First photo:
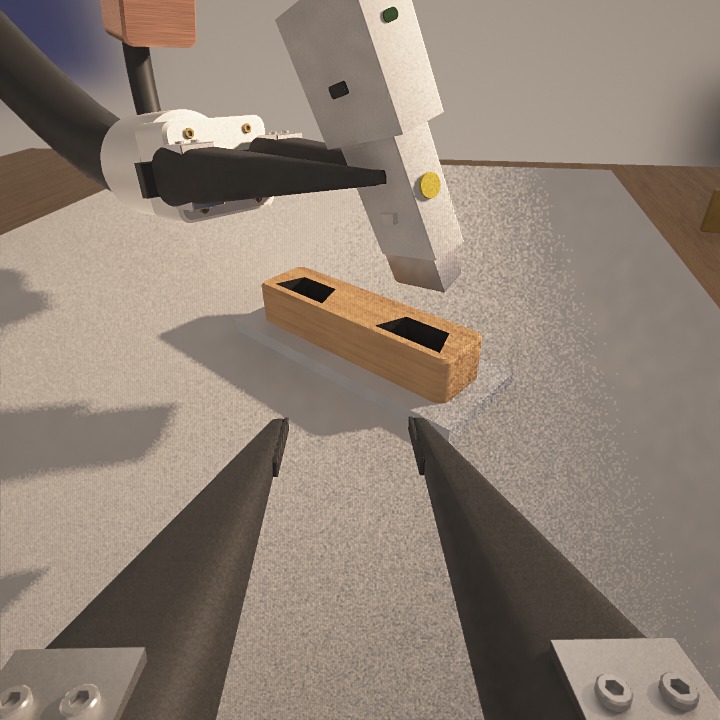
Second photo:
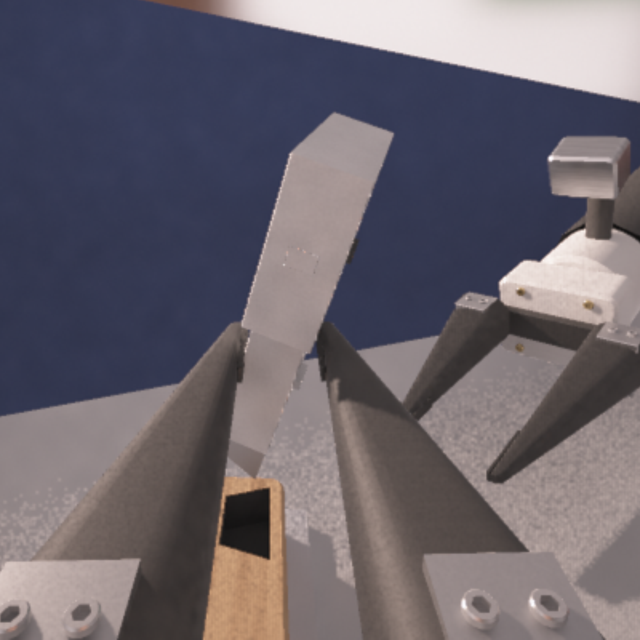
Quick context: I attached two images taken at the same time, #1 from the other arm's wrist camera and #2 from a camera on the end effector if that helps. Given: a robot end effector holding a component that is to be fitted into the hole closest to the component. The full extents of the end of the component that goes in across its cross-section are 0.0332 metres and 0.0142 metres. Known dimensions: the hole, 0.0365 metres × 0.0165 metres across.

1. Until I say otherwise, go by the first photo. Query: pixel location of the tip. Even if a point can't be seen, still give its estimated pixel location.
[431, 279]

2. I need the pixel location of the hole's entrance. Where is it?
[416, 331]

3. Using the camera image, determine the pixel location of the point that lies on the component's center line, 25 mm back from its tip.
[412, 223]

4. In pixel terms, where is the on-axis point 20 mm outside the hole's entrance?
[418, 291]

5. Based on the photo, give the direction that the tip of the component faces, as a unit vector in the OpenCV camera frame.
[0.37, 0.80, 0.47]

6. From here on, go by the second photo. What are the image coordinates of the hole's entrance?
[246, 519]

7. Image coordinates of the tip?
[250, 436]

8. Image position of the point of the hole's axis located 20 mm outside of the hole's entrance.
[248, 466]

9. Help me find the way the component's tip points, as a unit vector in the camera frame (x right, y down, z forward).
[-0.27, 0.84, 0.47]

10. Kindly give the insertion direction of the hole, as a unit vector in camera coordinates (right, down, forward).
[-0.06, 0.98, 0.20]

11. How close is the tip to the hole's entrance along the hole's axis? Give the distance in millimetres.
28 mm

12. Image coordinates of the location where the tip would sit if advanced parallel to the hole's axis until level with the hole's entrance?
[247, 507]

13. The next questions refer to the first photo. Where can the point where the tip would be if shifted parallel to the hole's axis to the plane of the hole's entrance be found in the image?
[427, 336]

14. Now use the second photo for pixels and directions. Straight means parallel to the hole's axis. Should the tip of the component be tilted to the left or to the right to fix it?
The tip should be tilted to the right.

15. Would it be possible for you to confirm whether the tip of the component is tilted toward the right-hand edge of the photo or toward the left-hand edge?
It is tilted toward the left-hand edge.

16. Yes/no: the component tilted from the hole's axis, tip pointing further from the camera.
Yes

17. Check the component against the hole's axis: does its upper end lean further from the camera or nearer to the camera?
Nearer

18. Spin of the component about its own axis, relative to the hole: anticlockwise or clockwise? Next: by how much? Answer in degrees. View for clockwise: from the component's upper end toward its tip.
Clockwise, 14 degrees

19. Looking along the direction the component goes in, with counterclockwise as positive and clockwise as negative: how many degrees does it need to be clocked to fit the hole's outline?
14°

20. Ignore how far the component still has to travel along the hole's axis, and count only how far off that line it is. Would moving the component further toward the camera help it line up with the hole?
Yes

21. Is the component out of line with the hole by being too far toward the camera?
No

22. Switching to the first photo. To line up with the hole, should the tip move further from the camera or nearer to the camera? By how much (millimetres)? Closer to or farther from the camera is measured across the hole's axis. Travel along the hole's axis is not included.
Further, 3 mm

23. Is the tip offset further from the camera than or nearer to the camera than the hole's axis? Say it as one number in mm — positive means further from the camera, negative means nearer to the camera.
-3

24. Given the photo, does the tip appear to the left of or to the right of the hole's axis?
Right

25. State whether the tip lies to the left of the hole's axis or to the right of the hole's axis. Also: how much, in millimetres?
Right, 5 mm
